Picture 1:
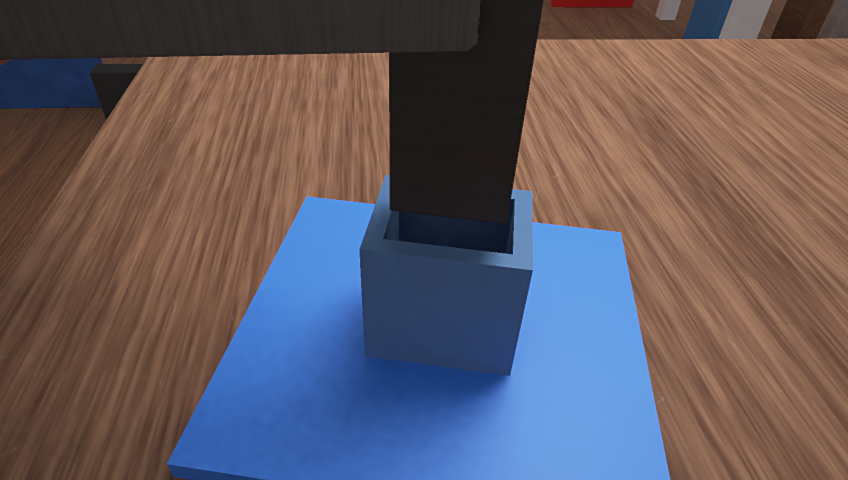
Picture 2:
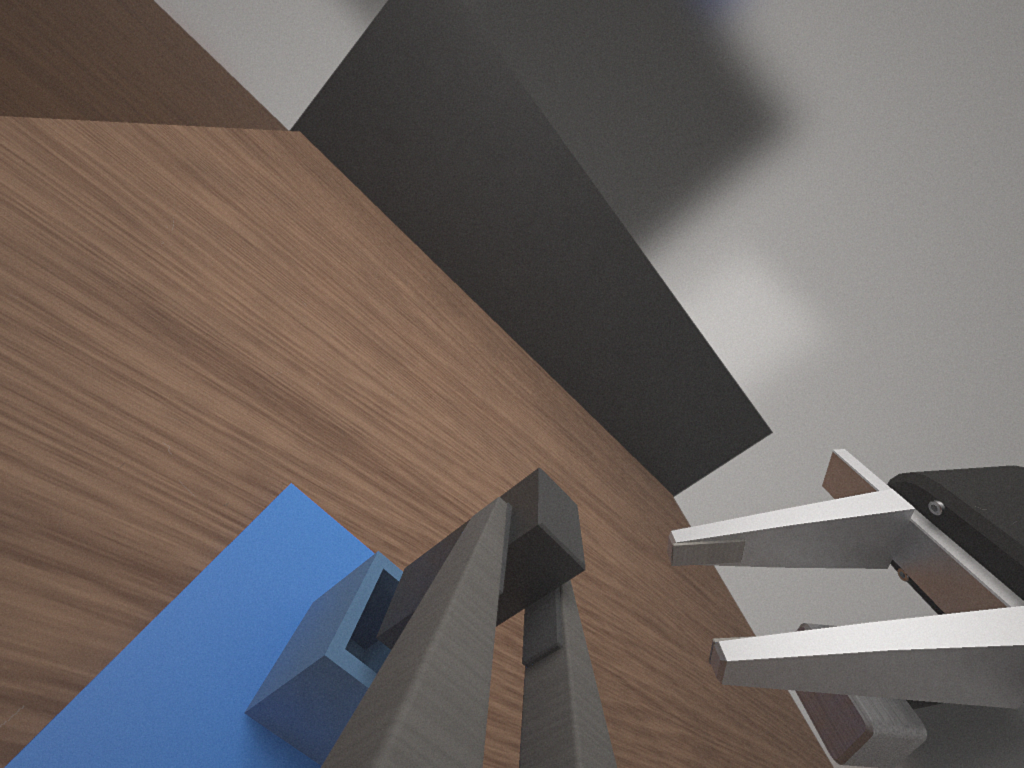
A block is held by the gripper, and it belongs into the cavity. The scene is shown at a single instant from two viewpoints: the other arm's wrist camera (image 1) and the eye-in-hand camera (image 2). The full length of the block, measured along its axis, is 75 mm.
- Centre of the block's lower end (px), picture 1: (451, 196)
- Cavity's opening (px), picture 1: (452, 218)
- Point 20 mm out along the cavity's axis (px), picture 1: (457, 161)
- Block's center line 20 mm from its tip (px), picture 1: (456, 134)
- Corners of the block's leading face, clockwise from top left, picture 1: (405, 171), (505, 182), (503, 223), (393, 211)
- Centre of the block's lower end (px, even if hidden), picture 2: (411, 617)
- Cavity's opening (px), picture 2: (391, 624)
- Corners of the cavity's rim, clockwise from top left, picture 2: (383, 568), (428, 606), (401, 692), (344, 649)
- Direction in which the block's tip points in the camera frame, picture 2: [-0.74, 0.62, 0.27]
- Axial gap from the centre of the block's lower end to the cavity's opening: 9.4 mm
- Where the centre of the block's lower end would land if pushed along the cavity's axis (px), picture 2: (395, 629)
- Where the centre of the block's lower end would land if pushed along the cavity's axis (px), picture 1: (449, 221)

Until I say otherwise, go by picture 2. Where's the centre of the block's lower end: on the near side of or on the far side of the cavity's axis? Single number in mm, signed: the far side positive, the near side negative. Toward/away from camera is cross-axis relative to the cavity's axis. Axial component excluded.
0.5

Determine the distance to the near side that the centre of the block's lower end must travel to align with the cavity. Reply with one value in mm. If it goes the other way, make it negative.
0.5

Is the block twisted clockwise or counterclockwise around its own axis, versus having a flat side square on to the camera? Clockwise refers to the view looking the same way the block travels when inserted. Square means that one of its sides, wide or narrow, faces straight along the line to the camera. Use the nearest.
Counterclockwise
